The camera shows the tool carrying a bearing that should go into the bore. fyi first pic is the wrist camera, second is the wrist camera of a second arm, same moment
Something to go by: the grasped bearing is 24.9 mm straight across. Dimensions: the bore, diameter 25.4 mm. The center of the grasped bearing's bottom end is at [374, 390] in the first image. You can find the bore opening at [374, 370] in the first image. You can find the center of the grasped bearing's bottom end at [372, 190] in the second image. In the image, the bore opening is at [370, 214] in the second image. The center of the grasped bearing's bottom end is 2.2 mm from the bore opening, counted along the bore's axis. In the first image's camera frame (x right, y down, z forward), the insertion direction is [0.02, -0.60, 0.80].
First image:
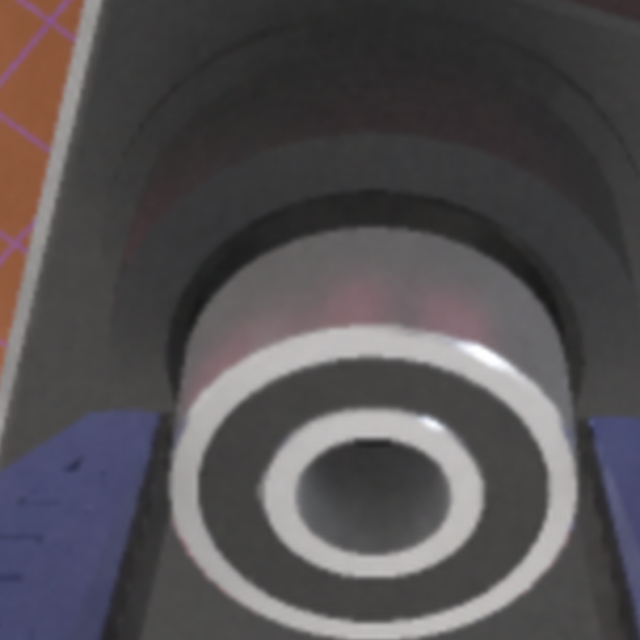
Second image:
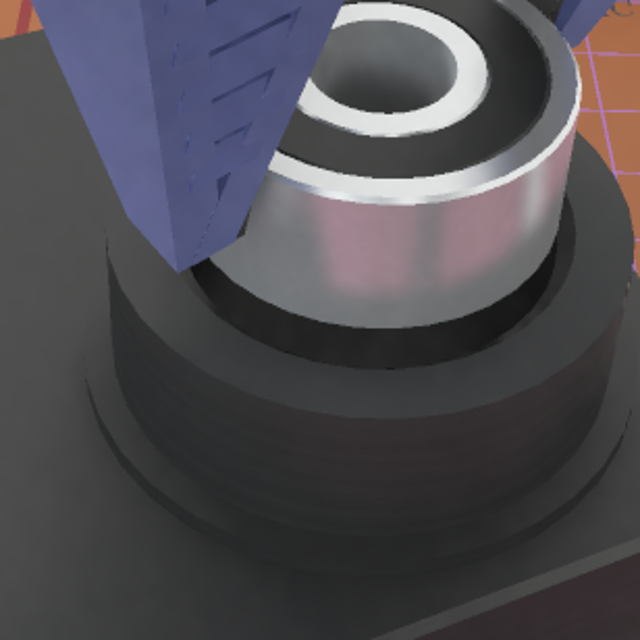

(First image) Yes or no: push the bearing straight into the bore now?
Yes. It's lined up and straight, so slide it straight in.
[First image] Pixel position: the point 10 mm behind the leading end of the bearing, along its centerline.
[373, 491]
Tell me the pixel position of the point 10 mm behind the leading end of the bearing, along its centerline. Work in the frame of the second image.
[381, 72]
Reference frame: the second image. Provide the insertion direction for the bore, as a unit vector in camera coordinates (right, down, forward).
[-0.04, 0.75, 0.66]
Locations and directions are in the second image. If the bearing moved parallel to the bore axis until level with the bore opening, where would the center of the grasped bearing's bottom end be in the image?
[370, 214]
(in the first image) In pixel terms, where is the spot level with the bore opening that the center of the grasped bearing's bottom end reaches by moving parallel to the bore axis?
[374, 370]
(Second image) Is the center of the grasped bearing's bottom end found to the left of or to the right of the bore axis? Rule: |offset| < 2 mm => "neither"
neither
